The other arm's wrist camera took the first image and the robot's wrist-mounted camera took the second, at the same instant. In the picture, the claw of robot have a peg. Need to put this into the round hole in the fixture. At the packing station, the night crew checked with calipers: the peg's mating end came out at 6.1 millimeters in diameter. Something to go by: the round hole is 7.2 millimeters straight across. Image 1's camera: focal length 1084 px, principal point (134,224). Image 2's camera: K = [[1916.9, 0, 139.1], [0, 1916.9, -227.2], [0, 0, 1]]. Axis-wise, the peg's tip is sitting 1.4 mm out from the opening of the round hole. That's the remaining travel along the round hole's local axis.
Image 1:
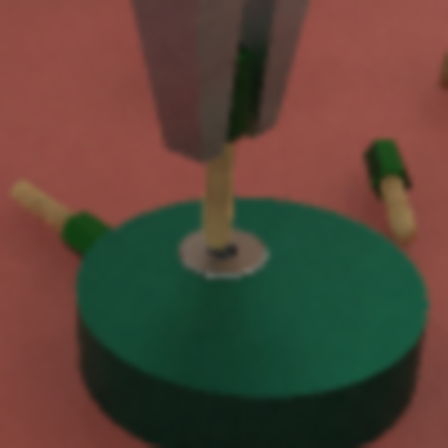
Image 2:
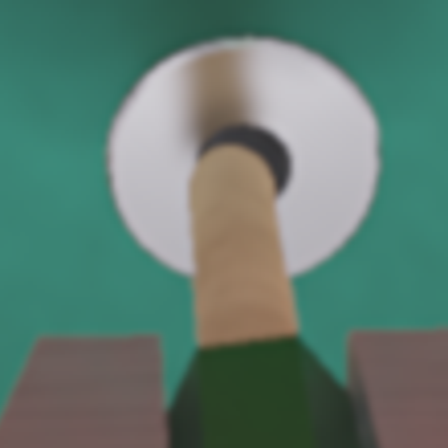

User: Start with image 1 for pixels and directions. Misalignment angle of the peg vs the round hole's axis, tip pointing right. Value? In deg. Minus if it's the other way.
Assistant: 0.0
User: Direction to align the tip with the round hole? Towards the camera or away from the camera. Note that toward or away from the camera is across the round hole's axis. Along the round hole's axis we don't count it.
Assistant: away
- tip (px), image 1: (216,246)
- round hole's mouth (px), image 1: (222,250)
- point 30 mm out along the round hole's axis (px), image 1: (227,131)
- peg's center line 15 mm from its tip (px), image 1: (219,188)
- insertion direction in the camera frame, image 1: [0.01, 0.86, 0.52]
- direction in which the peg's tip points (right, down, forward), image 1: [0.01, 0.86, 0.52]
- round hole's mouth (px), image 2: (244,167)
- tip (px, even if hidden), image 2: (227,169)
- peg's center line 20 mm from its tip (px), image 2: (247,328)
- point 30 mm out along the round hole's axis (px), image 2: (280,422)
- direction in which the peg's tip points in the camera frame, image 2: [-0.02, -0.29, 0.96]
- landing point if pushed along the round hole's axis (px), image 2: (226,160)
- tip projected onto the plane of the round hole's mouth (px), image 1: (216,251)
